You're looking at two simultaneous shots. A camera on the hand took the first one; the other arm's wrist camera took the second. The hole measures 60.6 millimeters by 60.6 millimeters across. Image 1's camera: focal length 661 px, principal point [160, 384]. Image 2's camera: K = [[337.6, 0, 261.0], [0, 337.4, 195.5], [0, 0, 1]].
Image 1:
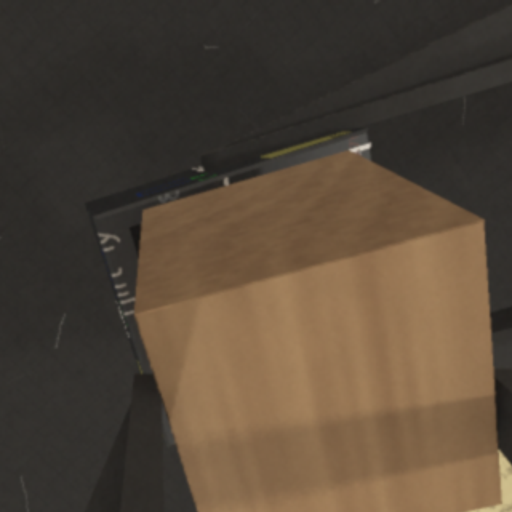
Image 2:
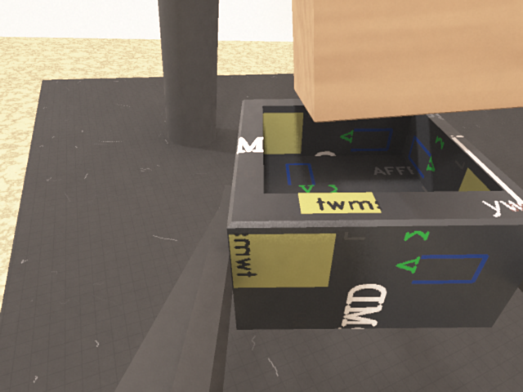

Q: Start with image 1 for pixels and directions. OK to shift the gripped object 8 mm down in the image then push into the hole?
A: Not yet. Swing the gripped object's rear end 9 degrees right and 6 degrees up in the image, pivoting on its leading end. Then make that move, and guide it straight in.

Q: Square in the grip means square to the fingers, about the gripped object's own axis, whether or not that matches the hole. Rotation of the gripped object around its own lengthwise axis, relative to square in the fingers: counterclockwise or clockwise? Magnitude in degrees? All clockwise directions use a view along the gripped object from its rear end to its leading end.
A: Counterclockwise, 15 degrees
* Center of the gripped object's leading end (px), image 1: [265, 278]
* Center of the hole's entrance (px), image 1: [256, 295]
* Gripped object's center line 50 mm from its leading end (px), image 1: [301, 353]
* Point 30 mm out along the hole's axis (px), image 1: [291, 321]
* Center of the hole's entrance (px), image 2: [356, 138]
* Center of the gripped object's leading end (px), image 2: [391, 95]
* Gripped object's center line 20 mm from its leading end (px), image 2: [397, 21]
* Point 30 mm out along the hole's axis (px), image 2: [372, 38]
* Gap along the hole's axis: 14 mm
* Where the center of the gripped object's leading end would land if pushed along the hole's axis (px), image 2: [382, 138]
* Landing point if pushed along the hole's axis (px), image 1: [250, 268]

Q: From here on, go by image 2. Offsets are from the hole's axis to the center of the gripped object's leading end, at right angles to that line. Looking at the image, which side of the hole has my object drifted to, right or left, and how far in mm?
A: Right, 8 mm

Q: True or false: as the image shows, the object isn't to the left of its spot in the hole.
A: True
